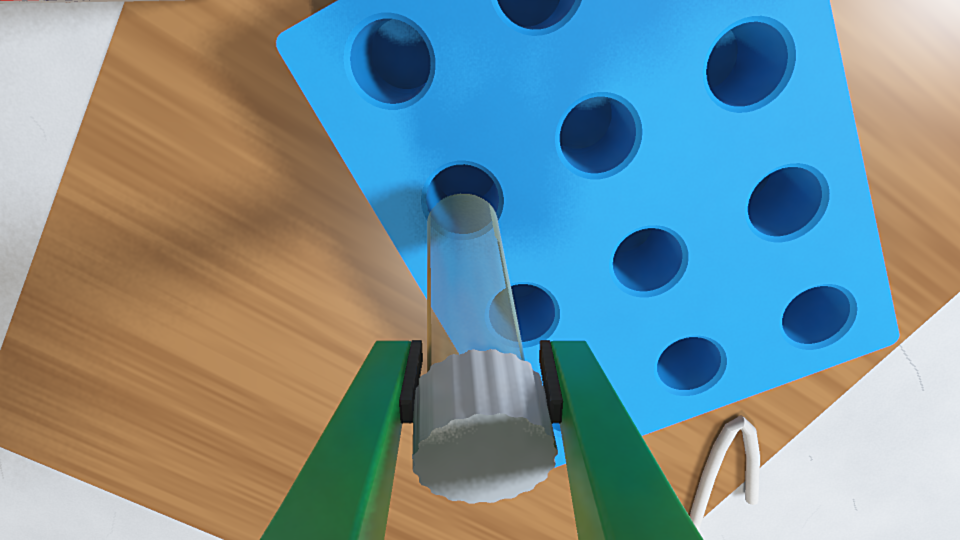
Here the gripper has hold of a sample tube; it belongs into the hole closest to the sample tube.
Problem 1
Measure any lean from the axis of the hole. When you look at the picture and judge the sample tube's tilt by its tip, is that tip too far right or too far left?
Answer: The tip is too far left.
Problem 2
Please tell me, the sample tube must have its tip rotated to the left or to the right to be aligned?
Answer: To the right.
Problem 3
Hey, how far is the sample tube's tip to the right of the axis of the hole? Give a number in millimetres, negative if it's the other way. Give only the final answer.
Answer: 0.5
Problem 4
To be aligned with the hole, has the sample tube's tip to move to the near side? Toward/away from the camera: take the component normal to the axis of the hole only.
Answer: yes
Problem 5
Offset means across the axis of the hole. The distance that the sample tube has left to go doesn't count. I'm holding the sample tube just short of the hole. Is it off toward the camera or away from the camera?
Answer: It's off away from the camera.
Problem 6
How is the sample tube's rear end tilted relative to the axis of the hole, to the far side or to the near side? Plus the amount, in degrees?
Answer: far side, 11 degrees
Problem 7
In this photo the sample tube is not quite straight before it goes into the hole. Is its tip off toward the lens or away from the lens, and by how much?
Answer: Toward the lens, 11°
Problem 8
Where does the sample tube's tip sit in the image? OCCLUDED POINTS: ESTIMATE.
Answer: [462, 223]
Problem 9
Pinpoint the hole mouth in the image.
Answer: [462, 201]
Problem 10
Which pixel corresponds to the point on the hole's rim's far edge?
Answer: [459, 235]
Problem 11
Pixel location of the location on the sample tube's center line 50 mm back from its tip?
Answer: [476, 365]
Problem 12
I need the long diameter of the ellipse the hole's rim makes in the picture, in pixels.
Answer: 73 px
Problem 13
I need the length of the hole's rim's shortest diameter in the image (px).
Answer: 70 px
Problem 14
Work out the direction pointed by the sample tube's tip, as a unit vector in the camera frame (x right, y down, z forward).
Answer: [-0.08, -0.58, 0.81]
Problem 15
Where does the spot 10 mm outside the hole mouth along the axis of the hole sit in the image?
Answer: [461, 213]
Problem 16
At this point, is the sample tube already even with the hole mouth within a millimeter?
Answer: no
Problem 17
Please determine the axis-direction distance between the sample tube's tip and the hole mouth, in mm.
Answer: 12.1 mm
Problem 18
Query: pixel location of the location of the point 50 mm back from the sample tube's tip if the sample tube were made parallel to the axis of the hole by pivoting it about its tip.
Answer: [454, 322]
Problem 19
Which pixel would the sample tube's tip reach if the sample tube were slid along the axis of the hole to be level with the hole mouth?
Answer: [463, 207]
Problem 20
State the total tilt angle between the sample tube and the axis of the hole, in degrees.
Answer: 12 degrees
